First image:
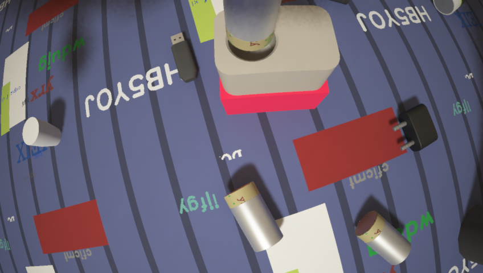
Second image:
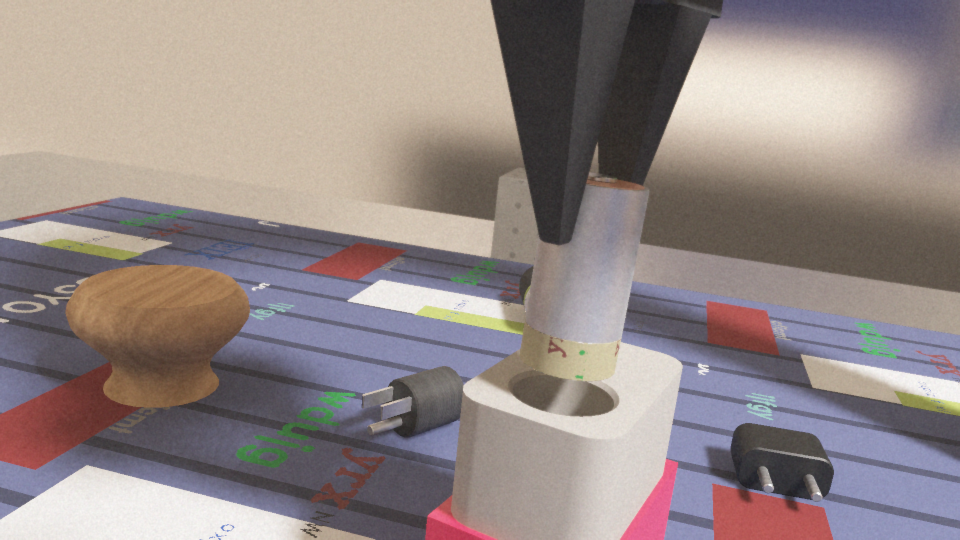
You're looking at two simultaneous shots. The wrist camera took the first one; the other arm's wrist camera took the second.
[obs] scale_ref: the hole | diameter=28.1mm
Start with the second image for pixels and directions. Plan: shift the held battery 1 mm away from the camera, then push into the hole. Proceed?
Not yet. Tilt the held battery's tail end 2° towards the camera, pivoting on its tip. Then make that move, and guide it straight in.
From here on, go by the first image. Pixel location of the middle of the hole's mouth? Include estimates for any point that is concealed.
(251, 38)
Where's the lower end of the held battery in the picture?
(249, 30)
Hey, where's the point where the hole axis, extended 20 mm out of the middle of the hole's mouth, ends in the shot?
(251, 18)
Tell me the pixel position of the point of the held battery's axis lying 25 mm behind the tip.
(251, 3)
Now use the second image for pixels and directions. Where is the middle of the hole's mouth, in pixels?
(563, 391)
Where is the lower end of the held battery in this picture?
(566, 363)
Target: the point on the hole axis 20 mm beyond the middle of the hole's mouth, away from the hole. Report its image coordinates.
(573, 322)
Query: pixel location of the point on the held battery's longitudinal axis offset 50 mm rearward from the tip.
(599, 180)
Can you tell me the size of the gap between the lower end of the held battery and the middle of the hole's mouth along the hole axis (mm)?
9 mm
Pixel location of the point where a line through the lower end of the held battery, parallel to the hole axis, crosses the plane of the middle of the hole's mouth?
(562, 392)
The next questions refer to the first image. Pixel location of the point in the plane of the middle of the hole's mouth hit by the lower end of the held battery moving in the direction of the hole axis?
(250, 38)
